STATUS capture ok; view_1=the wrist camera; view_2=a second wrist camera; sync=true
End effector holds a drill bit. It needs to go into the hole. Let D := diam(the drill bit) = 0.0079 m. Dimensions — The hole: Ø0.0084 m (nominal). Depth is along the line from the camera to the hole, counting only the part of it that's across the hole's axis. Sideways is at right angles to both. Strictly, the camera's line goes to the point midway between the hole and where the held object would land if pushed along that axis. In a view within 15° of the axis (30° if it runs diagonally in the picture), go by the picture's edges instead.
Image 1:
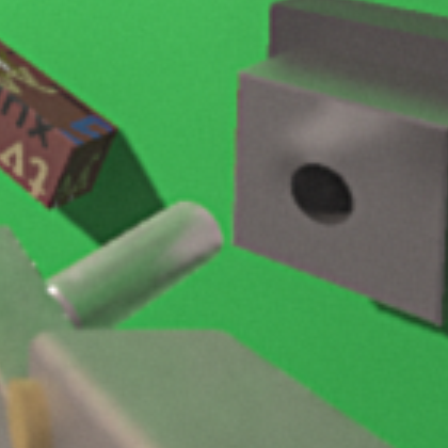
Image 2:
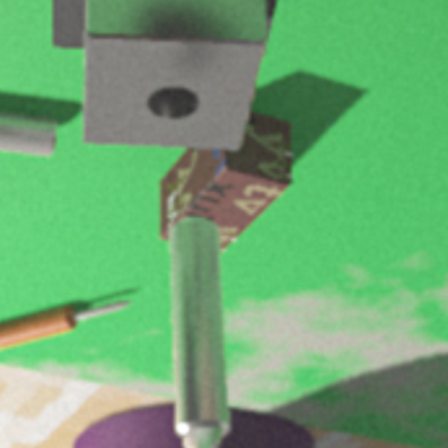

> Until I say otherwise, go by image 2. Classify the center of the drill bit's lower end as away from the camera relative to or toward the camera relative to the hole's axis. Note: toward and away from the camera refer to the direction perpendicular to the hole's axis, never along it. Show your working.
Image 2: leading end at (194, 227), hole at (173, 103)
Image 1: leading end at (196, 229), hole at (321, 194)
Let g be the gap along the axis, d the offset away from image 2's camera, and s the offset to the right in image 2
s ≈ 3.1 mm
In image 2 it looks 19.1 mm out along the axis: 0.81 g + 0.59 d - 0.01 s = 19.1
In image 1 it looks -4.4 mm across the axis (down is positive): -0.66 d + 0.75 s = -4.4
Solving: g = 16.2 mm, d = 10.2 mm
=> away

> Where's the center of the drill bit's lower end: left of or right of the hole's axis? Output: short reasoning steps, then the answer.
Leading end at (194, 227), hole at (173, 103)
Gap along the axis ≈ 16.2 mm
Pushed straight in, it lands at (193, 140)
Its miss has a component of 19.2 px right
Scale that way ≈ 6.26 px/mm
Offset = 19.2 / 6.26 = 3.1 mm
=> right
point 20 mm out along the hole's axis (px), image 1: (257, 235)
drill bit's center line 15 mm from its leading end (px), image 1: (139, 266)
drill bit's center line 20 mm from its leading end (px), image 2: (199, 341)
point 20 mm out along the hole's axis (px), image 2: (174, 214)
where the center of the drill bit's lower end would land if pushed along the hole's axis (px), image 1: (249, 198)
